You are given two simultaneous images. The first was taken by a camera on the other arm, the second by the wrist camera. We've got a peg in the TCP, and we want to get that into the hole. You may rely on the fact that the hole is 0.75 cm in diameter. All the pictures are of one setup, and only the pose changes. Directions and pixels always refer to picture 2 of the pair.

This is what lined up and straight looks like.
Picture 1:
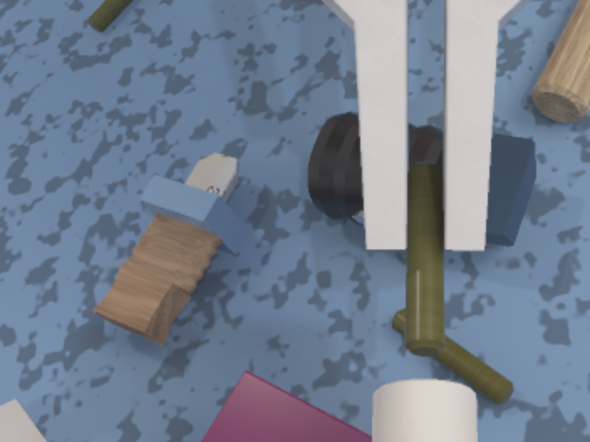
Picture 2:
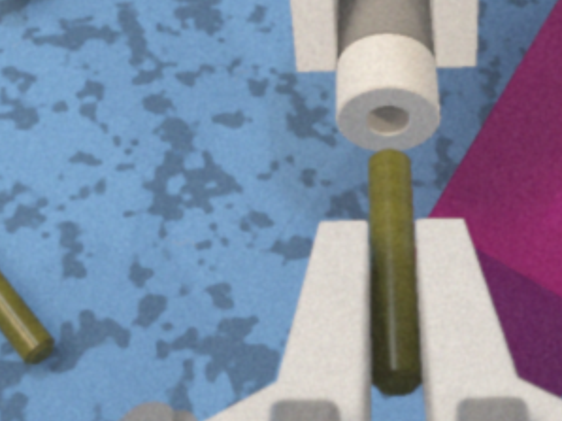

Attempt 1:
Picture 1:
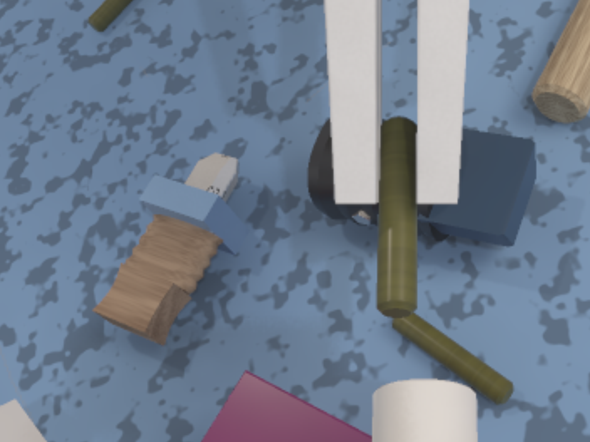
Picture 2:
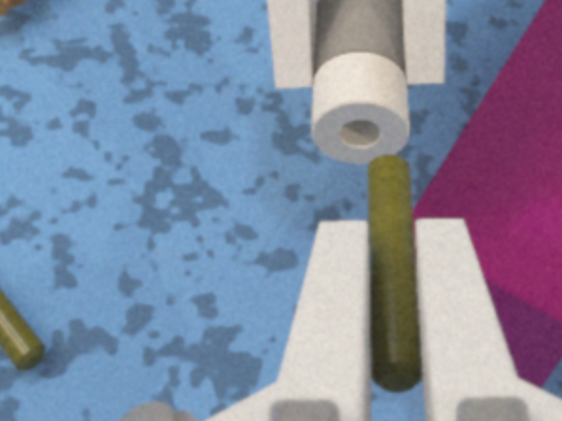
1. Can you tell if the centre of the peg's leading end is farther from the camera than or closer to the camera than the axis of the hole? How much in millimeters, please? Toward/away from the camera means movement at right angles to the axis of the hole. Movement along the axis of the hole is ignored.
closer, 7 mm

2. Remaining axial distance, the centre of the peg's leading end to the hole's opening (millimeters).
13 mm

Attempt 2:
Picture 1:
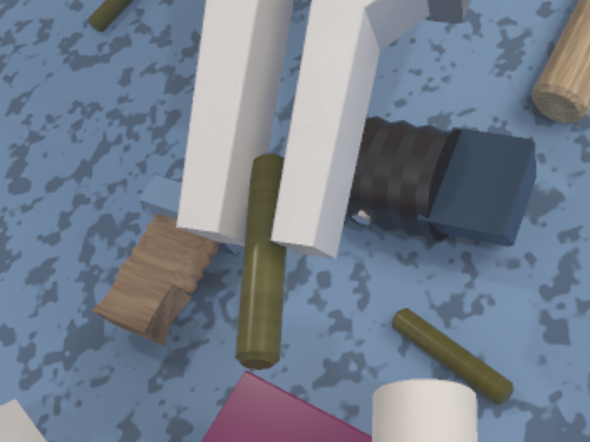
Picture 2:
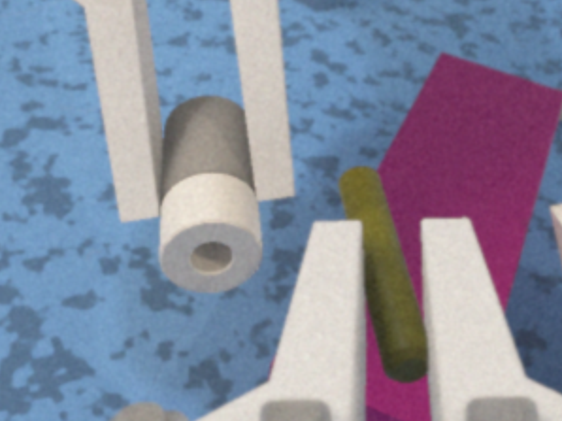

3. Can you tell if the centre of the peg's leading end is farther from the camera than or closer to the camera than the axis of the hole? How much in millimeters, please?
closer, 14 mm

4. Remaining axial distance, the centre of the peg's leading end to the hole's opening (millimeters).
0 mm

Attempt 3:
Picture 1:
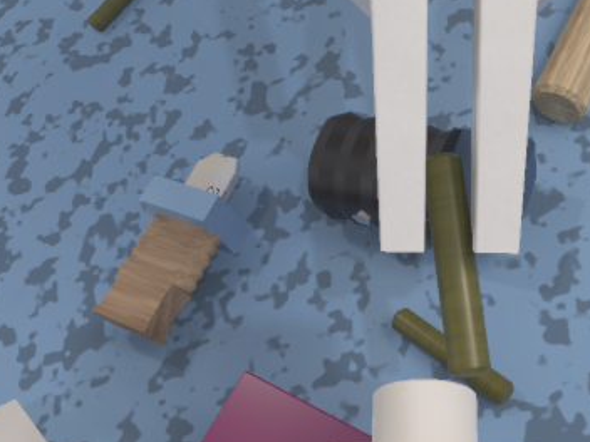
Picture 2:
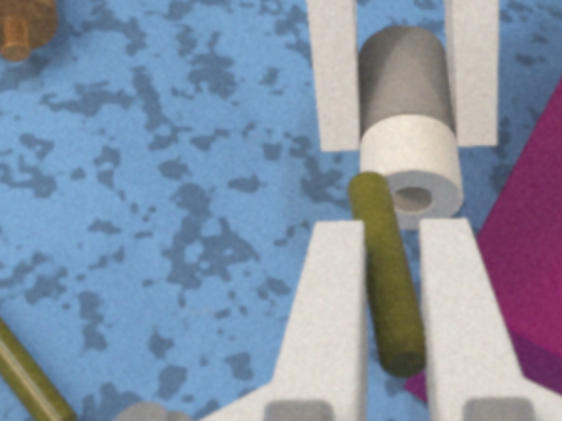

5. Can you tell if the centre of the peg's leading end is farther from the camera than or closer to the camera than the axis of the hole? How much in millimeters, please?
closer, 7 mm

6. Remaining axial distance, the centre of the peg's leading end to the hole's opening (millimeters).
1 mm

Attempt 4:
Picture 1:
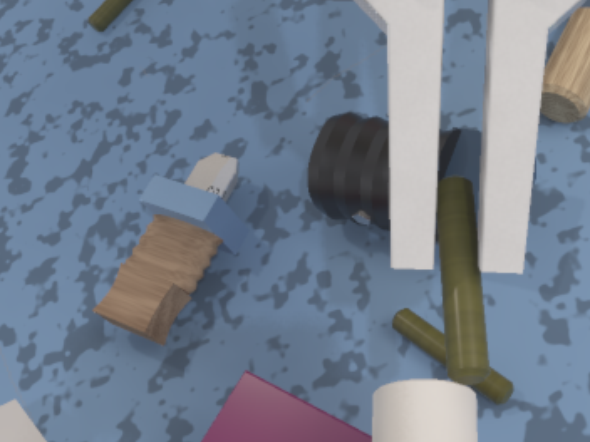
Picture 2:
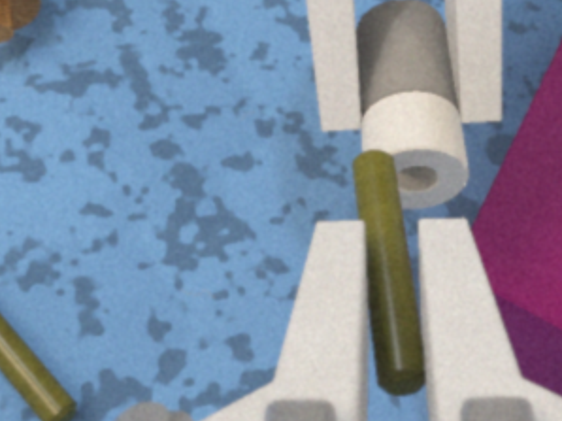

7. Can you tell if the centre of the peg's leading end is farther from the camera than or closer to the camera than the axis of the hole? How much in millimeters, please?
closer, 8 mm

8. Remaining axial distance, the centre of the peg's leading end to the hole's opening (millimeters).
0 mm

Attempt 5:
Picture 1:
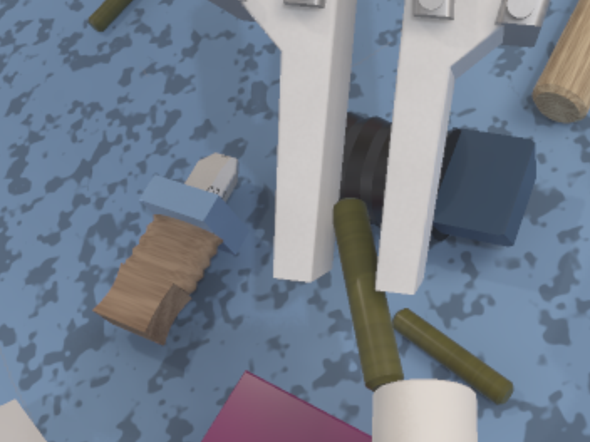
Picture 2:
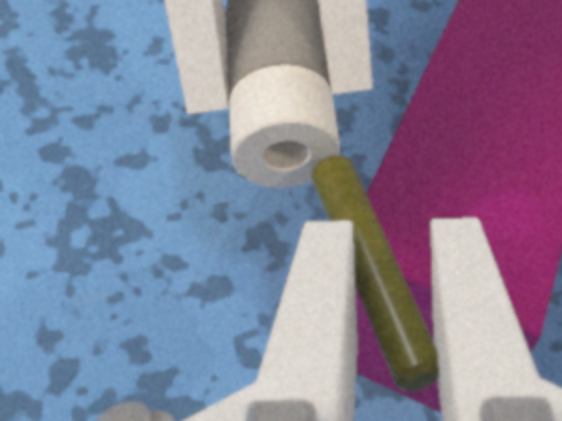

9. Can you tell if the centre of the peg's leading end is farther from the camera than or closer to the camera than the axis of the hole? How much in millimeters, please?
farther, 2 mm

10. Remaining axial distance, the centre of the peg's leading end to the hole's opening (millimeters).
2 mm
